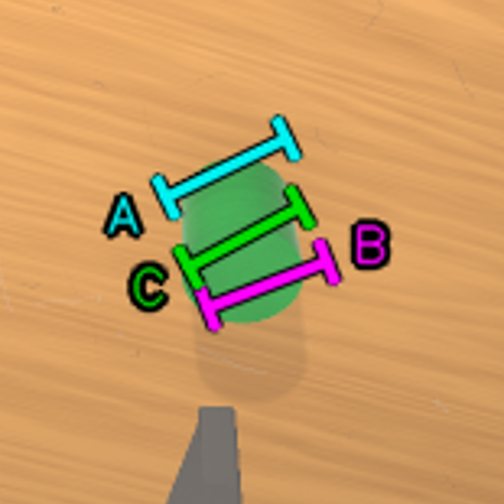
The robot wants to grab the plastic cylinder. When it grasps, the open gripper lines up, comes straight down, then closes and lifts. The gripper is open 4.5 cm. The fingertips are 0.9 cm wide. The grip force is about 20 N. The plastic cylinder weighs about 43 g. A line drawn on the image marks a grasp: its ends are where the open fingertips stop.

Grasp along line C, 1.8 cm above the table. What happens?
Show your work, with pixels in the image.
Open fingertips: [188, 267] and [300, 207]
Way in: clear.
The fingers overlap it by 2.3 cm from their tips.
Width at the pads: 3.8 cm
Once gripped, the pads press on it head-on.
Weight: about 43 g
Center of mass: [239, 238], 0.3 cm horizontally from the middle of where it's gripped
The pads can hold that.
Answer: It's held firmly, and lifts cleanly.
